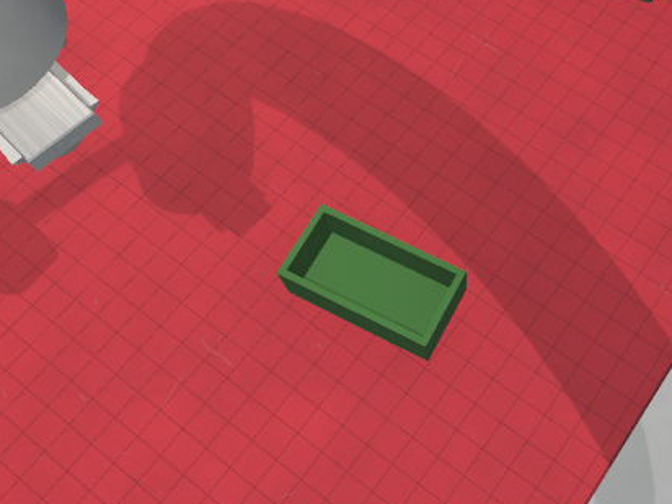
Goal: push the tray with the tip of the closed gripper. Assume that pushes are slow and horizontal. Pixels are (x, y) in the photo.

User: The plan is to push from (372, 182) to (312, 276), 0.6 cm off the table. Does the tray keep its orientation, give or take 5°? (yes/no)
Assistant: no
